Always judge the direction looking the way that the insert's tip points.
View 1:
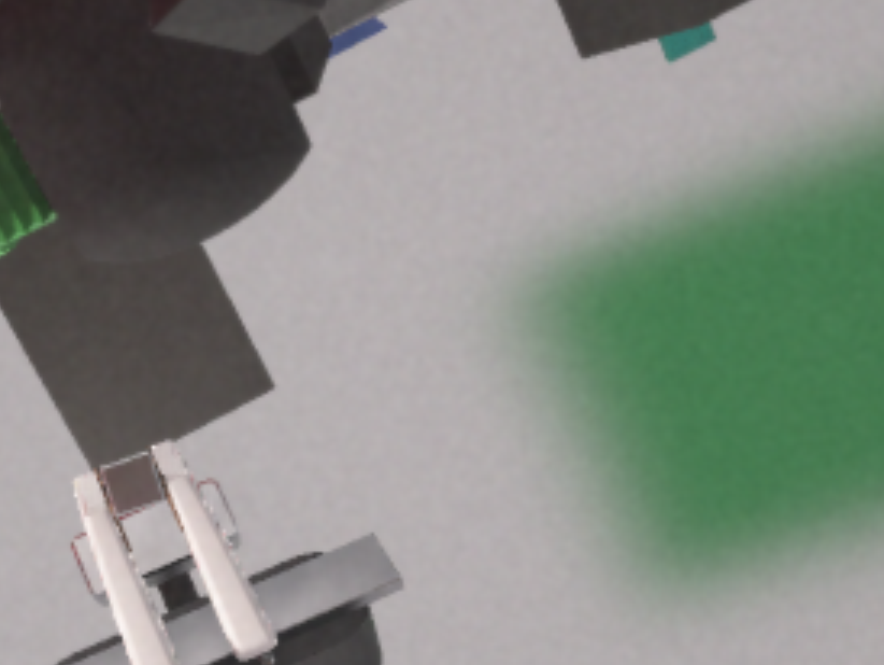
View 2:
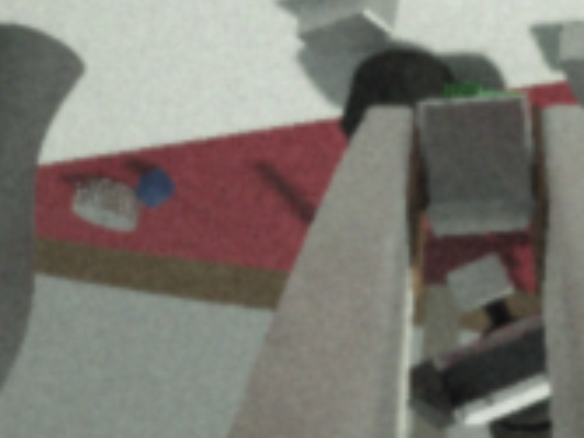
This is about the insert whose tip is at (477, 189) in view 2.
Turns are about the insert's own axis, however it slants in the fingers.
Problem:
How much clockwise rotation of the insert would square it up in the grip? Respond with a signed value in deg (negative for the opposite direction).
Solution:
+4.1
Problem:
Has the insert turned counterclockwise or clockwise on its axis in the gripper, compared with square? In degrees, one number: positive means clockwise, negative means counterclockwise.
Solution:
-4.1
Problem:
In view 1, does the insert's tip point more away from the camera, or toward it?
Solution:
toward
